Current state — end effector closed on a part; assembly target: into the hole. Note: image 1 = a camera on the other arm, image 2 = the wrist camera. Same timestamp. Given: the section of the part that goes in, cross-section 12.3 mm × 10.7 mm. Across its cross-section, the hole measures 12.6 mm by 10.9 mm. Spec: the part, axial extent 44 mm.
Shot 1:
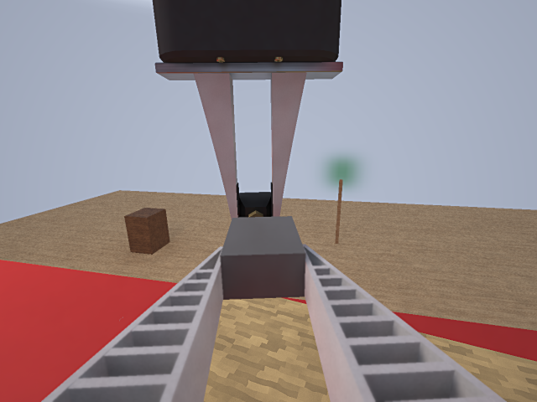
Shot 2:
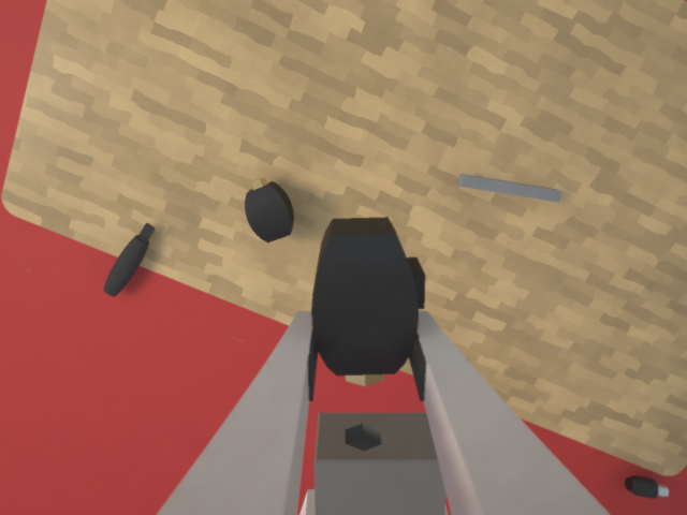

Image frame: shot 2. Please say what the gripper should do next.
It's lined up and straight, so slide it straight in.
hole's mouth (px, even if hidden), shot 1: [255, 231]
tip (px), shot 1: [256, 220]
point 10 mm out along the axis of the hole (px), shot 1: [255, 226]
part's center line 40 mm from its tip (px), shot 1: [255, 205]
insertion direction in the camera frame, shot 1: [0.04, 0.27, -0.96]
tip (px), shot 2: [364, 375]
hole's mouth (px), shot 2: [363, 436]
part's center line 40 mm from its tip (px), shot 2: [361, 240]
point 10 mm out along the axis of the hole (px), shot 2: [363, 408]
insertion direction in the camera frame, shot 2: [0.00, 0.95, 0.31]
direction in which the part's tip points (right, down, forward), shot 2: [0.03, 0.95, 0.31]
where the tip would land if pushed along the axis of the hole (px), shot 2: [363, 436]
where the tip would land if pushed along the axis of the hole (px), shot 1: [255, 231]
